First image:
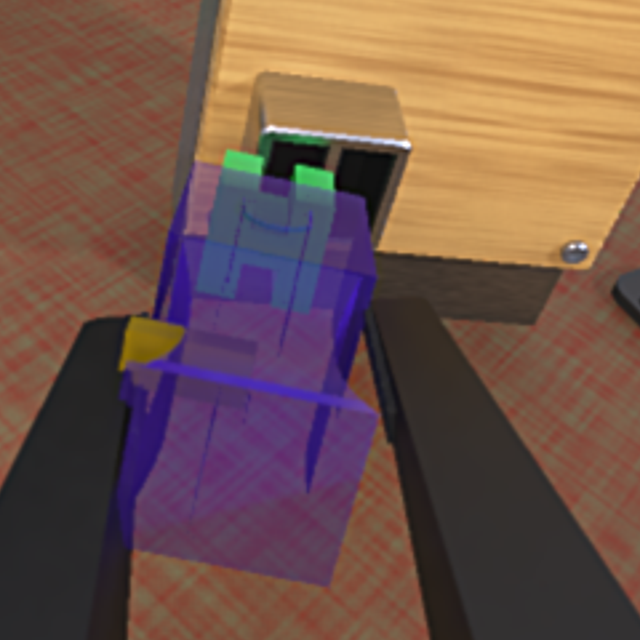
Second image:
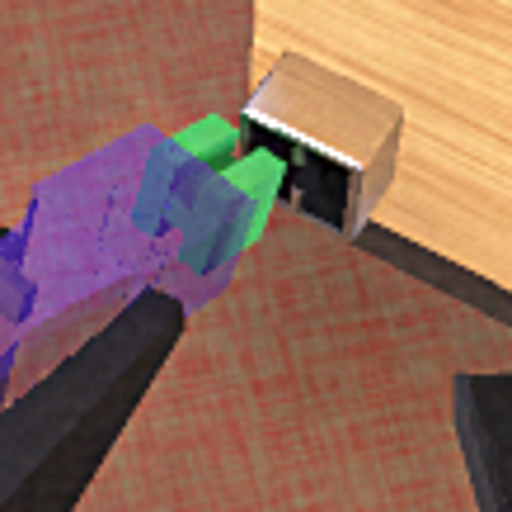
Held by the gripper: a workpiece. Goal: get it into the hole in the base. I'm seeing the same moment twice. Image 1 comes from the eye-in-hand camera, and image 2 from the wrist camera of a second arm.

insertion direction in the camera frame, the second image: [0.51, -0.72, 0.46]
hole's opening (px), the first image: x=322, y=195
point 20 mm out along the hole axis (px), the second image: x=233, y=267
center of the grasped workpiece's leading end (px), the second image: x=239, y=174
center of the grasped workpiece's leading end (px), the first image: x=268, y=209

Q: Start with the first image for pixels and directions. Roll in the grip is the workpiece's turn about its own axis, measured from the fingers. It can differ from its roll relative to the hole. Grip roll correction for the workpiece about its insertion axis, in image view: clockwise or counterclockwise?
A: counterclockwise

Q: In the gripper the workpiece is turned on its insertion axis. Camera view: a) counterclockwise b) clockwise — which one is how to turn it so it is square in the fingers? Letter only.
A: a

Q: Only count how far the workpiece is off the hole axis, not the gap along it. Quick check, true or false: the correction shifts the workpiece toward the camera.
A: False

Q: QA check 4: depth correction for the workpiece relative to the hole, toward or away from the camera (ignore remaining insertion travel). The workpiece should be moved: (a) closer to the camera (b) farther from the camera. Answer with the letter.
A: b
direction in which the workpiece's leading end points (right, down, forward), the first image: [0.02, -0.35, 0.94]

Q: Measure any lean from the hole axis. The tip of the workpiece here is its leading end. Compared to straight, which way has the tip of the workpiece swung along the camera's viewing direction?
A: Away from the camera

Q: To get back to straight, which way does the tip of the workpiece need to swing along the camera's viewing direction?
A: Toward the camera
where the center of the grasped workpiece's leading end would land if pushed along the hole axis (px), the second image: x=252, y=157
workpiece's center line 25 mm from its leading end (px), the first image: x=261, y=275
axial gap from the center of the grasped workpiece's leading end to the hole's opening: 4.0 mm
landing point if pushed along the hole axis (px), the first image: x=267, y=191
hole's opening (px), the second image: x=296, y=178

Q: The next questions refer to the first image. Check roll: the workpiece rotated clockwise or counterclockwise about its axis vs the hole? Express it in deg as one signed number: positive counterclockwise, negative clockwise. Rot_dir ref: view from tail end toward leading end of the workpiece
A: -2

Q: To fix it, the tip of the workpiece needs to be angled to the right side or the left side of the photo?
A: It needs to be angled to the left side.

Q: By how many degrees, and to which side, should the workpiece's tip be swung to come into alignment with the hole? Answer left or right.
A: 3 degrees, left
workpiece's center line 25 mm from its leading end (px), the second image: x=142, y=234

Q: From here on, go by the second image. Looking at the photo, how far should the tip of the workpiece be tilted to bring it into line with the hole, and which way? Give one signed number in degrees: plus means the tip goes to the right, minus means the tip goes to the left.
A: -15°
